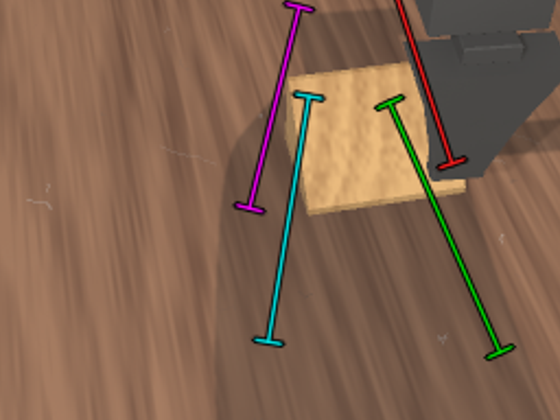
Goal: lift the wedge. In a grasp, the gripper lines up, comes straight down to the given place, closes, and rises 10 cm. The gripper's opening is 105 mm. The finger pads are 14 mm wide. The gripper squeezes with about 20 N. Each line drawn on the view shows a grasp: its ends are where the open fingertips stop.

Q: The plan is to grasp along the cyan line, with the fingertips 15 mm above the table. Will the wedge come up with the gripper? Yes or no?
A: No
